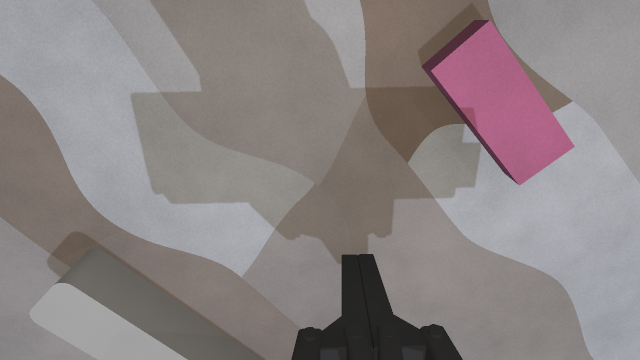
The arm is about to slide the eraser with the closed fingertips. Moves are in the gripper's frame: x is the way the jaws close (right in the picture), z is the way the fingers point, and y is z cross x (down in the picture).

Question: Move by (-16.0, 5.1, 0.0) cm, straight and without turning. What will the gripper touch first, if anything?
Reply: The hammer

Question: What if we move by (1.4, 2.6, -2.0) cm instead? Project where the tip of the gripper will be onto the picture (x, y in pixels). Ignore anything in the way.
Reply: (392, 346)

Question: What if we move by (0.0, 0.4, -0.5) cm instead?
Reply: (358, 281)

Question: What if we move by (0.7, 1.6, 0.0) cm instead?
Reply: (372, 295)

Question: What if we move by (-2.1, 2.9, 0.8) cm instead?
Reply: (311, 306)
